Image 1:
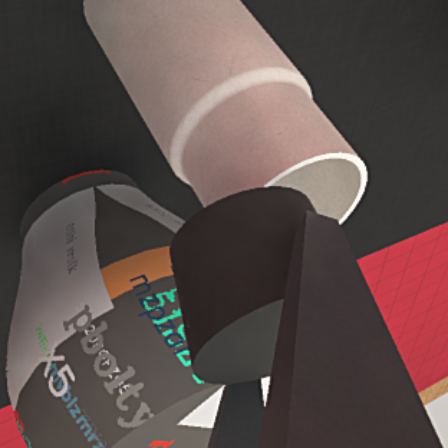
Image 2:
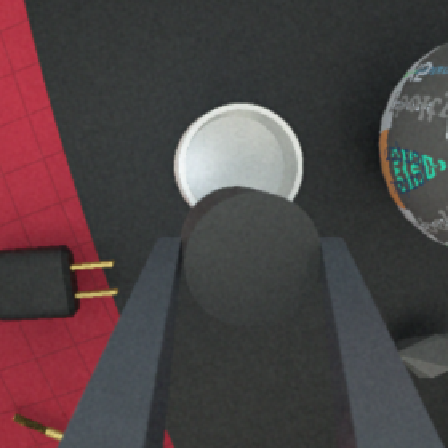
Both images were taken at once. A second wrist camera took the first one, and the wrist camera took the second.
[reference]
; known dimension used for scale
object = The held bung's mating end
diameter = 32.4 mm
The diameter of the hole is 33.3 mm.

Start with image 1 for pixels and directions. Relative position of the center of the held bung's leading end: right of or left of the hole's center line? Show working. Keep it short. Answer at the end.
Leading end at (242, 232), hole at (300, 211)
Gap along the axis ≈ 5.6 mm
Pushed straight in, it lands at (230, 212)
Its miss has a component of 58.9 px left
Scale that way ≈ 4.61 px/mm
Offset = 58.9 / 4.61 = 12.8 mm
Answer: left

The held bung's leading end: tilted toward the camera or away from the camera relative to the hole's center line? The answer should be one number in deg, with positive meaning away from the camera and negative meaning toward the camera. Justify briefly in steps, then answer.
If it were straight, the held bung would be seen about 60° from end-on
It's seen about 61° from end-on
Its rear end leans 61 - 60 = 1° away from the camera, so its leading end points toward the camera
Answer: -1

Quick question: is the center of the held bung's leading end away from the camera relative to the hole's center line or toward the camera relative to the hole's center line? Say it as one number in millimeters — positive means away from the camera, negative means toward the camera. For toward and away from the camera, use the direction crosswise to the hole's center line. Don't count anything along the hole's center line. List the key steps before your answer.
Leading end at (242, 232), hole at (300, 211)
Gap along the axis ≈ 5.6 mm
Pushed straight in, it lands at (230, 212)
Its miss has a component of 38.4 px toward the camera
Scale that way ≈ 2.32 px/mm
Offset = 38.4 / 2.32 = 16.6 mm
Answer: -16.6

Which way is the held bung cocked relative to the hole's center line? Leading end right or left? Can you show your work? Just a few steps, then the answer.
Leading end at (242, 232)
20 mm back along its center line: (276, 321)
If it were straight, that would be at (291, 312)
The difference has a component of 18.1 px left
At about 5.41 px/mm, that's 18.1 / 5.41 = 3.3 mm
Its rear end leans asin(3.3 / 20) = 9° that way, so its leading end points right
Answer: right
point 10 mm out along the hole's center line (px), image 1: (323, 244)
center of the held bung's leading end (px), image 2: (234, 238)
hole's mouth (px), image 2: (241, 165)
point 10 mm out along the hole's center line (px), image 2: (245, 165)
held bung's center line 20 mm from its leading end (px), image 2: (251, 257)
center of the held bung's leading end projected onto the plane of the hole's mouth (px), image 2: (232, 236)

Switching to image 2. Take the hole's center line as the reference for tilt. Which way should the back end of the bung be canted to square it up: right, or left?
It should be canted left.
